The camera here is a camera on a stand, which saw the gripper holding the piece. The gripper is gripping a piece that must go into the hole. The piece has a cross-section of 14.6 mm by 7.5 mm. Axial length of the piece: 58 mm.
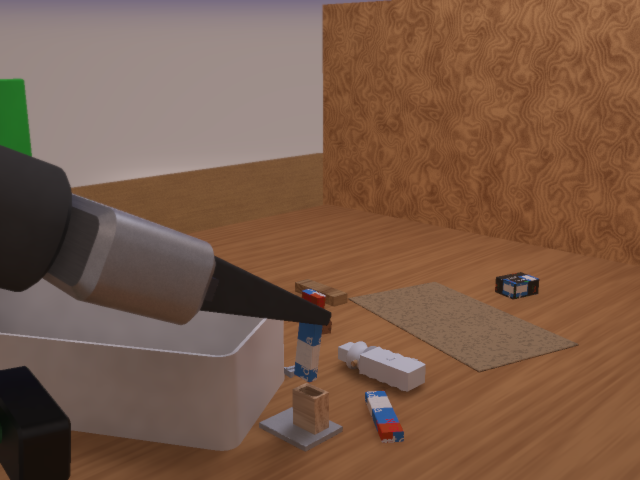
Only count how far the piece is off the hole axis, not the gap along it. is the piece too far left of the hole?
yes
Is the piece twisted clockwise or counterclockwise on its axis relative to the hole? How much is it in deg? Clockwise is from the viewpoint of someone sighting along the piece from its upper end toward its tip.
0°
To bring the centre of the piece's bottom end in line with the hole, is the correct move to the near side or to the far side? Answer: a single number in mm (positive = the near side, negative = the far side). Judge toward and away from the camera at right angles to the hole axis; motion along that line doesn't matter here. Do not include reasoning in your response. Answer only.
-0.1
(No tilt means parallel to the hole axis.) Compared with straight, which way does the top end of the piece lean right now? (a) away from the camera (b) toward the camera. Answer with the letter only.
b
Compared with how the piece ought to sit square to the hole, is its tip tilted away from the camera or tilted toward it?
Away from the camera
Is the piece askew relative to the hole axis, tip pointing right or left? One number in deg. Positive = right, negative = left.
-6
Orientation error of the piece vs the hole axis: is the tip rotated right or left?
Left
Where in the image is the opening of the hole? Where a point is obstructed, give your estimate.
(310, 390)
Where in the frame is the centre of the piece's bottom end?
(305, 376)
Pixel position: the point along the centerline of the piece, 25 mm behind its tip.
(308, 341)
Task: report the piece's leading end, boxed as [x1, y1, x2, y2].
[293, 370, 317, 382]
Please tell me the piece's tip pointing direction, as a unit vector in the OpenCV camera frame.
[-0.10, 0.95, 0.29]
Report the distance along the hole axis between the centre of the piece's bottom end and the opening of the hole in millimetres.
9.7 mm
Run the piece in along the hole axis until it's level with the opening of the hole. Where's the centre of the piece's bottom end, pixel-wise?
(305, 390)
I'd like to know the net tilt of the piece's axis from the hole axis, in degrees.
6°
